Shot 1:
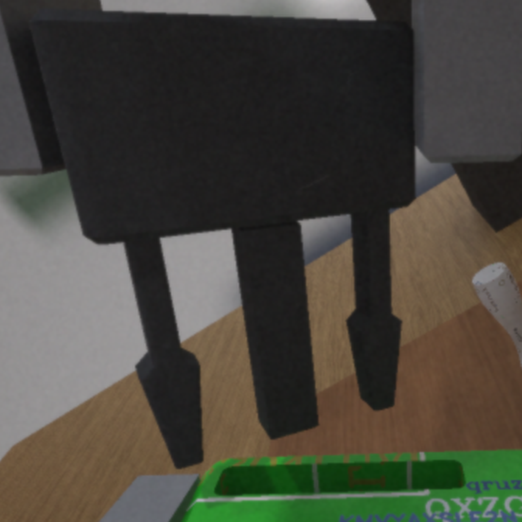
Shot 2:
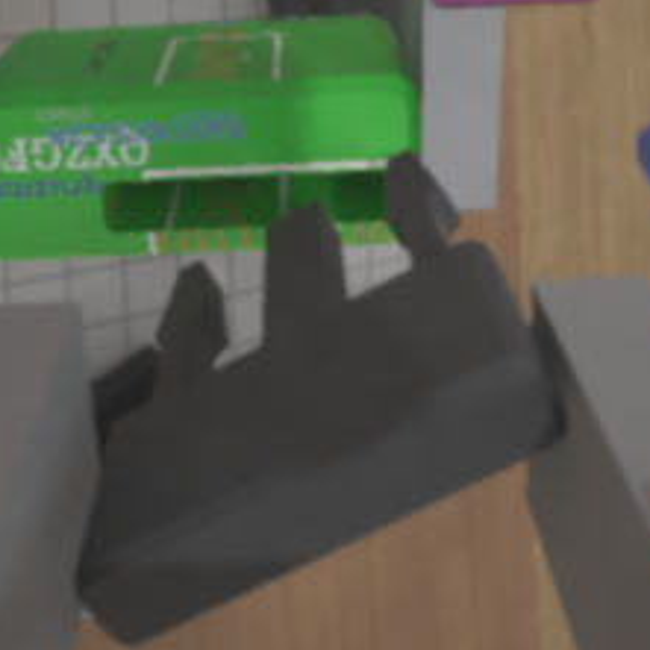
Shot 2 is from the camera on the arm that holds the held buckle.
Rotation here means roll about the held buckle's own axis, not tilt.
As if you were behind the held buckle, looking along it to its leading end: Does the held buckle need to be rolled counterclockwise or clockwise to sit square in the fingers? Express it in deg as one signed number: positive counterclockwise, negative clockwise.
-27
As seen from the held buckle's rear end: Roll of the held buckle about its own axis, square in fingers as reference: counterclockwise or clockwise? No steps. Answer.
counterclockwise
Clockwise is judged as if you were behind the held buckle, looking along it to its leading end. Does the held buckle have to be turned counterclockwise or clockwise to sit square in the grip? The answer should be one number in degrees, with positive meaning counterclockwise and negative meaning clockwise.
-27
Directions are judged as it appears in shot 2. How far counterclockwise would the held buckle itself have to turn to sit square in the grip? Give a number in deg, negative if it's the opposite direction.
-27
